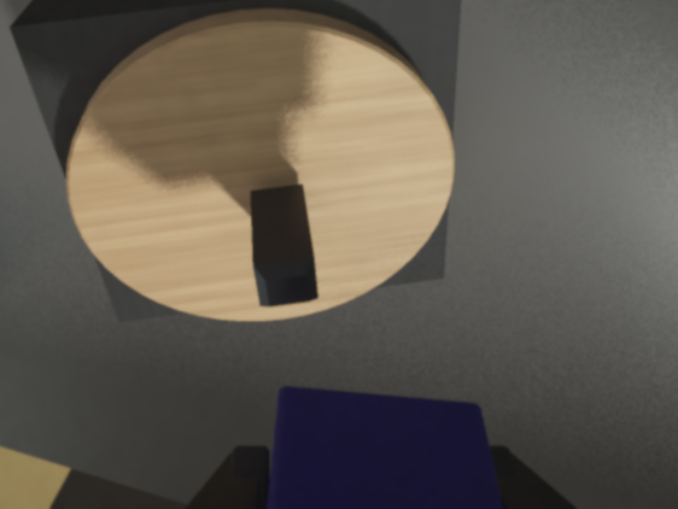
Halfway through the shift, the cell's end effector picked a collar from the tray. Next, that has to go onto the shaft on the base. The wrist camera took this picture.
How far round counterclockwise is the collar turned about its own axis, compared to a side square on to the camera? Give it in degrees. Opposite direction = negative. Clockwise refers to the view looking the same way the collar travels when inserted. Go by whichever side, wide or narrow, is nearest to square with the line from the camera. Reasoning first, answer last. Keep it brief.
Across its leading end, its midline runs from (278, 439) to (466, 457)
Square to the camera, that would run from (279, 444) to (467, 452)
So it's rolled about 6° clockwise
Final answer: -6

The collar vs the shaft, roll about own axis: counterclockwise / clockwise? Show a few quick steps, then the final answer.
Across its leading end, its midline runs from (278, 439) to (466, 457)
Matched to the shaft, that would run from (279, 443) to (467, 452)
So it's rolled about 6° clockwise
Final answer: Clockwise

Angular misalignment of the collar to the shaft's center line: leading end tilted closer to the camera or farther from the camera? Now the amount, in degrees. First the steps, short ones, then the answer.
If it were straight, the collar would be seen about 65° from end-on
It's seen about 64° from end-on
Its rear end leans 65 - 64 = 1° closer to the camera, so its leading end points farther from the camera
Final answer: 1° farther

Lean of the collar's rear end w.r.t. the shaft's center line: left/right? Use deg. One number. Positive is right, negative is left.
-9

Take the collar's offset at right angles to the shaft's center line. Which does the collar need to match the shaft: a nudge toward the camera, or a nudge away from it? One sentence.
It needs a nudge toward the camera.

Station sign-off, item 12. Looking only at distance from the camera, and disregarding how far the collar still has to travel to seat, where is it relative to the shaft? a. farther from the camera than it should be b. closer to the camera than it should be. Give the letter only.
a
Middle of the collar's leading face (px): (371, 447)
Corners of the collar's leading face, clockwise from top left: (278, 383), (482, 402), (452, 504), (278, 486)
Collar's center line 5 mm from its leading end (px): (372, 483)
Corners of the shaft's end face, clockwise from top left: (264, 280), (306, 274), (309, 301), (269, 307)
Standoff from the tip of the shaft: 21.6 mm
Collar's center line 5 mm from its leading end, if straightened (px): (378, 483)
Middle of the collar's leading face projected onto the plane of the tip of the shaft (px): (347, 328)
